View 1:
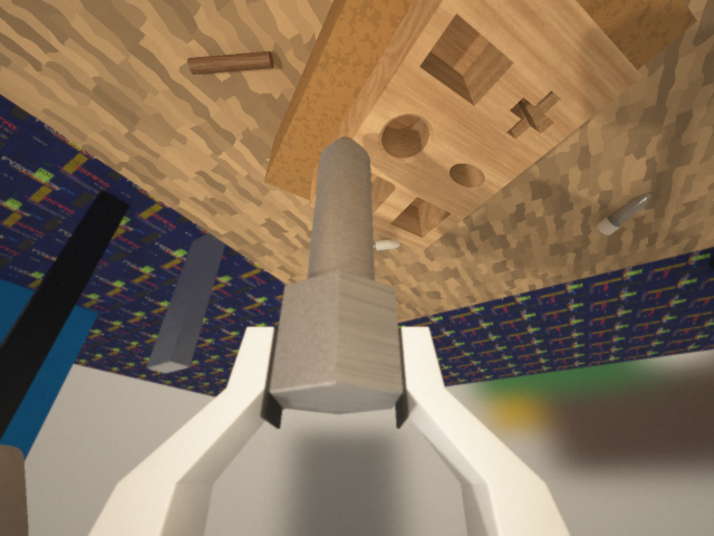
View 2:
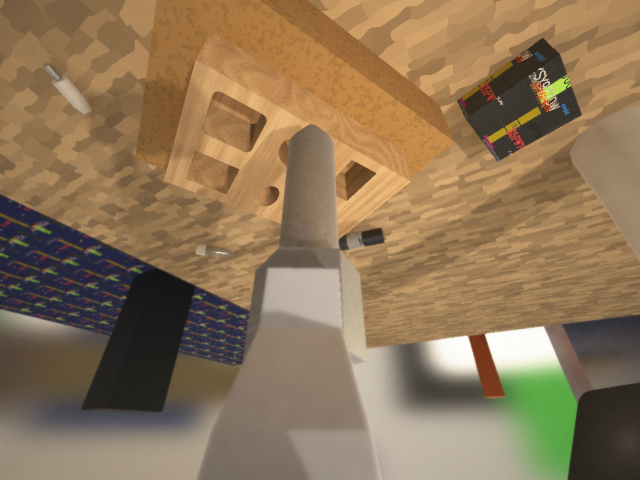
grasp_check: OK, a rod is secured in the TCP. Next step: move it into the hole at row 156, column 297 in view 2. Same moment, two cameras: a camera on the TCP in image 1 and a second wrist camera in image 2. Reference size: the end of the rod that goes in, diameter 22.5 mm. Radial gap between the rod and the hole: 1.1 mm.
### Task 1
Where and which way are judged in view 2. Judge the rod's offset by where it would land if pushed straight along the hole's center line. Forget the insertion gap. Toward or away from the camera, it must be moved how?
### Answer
Away from the camera
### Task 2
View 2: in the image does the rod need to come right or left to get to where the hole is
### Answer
left
